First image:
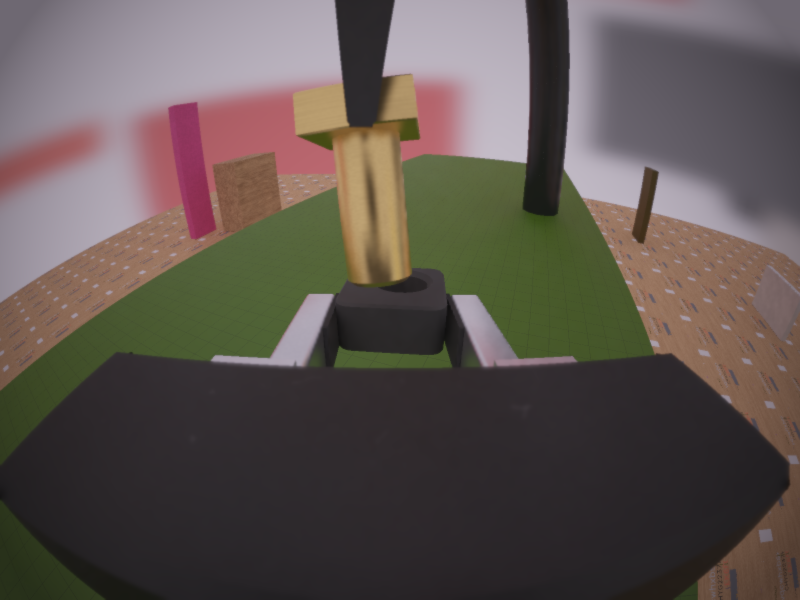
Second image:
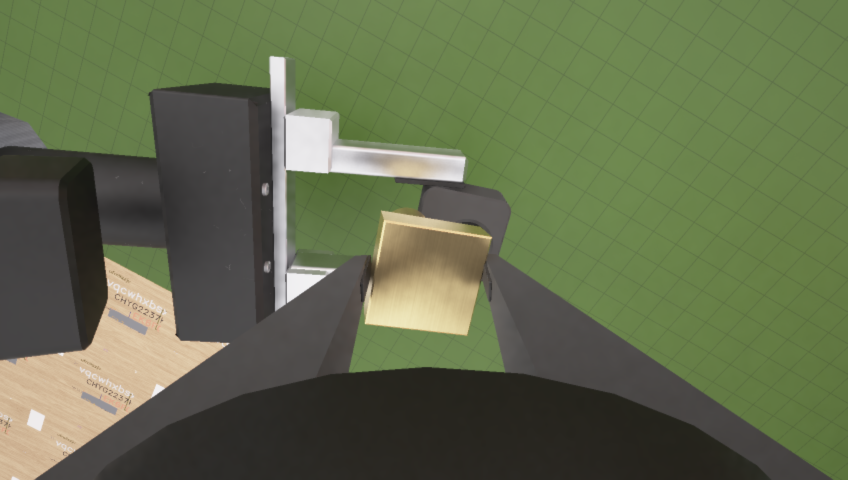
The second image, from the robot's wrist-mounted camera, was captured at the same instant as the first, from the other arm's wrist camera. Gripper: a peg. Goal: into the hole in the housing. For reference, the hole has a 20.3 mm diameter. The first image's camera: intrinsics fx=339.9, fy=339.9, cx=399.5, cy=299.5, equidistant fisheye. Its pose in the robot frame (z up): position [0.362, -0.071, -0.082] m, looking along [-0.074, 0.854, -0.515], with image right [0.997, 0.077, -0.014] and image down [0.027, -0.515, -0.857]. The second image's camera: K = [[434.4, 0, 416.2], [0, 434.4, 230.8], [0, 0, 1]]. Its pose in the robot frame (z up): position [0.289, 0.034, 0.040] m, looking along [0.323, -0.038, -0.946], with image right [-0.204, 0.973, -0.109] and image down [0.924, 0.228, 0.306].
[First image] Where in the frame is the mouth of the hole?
(402, 280)
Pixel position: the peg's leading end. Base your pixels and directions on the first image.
(380, 280)
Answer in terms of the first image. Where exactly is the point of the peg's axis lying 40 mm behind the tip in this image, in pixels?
(367, 150)
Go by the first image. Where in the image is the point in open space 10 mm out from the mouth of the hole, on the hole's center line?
(403, 256)
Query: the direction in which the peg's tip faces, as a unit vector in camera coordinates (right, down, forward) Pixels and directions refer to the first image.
[0.09, 0.95, 0.29]
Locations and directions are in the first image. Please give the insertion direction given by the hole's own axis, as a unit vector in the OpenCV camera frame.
[-0.01, 0.90, 0.43]
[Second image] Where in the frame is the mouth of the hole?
(466, 244)
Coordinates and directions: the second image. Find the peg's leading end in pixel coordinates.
(404, 230)
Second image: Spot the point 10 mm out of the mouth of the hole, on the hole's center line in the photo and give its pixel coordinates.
(468, 253)
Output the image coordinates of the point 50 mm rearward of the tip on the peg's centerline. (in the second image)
(424, 272)
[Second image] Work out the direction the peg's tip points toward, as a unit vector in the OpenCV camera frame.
[-0.14, -0.26, 0.95]
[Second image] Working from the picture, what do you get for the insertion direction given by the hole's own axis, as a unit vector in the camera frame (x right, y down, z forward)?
[0.02, -0.35, 0.94]
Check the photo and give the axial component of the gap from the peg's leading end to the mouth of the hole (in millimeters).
11 mm
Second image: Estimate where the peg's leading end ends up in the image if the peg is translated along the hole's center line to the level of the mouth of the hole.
(406, 221)
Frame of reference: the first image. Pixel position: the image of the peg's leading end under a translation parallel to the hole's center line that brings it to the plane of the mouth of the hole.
(380, 312)
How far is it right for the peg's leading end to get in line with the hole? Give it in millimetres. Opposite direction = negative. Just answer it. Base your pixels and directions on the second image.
+26
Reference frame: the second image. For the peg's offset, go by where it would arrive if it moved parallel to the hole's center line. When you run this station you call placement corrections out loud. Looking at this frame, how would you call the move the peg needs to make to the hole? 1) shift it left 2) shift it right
2
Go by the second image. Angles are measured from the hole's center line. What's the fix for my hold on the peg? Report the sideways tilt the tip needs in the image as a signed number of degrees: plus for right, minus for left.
10°
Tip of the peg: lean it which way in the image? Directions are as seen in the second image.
Right
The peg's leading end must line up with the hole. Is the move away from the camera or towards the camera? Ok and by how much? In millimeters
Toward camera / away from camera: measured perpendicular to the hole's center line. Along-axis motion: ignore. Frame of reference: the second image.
Away, 13 mm
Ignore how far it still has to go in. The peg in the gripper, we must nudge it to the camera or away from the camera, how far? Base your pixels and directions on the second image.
Away from the camera, 13 mm.
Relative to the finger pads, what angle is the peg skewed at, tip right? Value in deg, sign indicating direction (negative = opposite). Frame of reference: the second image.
-9
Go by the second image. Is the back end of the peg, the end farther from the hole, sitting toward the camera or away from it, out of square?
Toward the camera
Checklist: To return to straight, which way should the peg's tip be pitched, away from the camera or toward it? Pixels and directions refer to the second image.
The tip should be pitched 4° toward the camera.
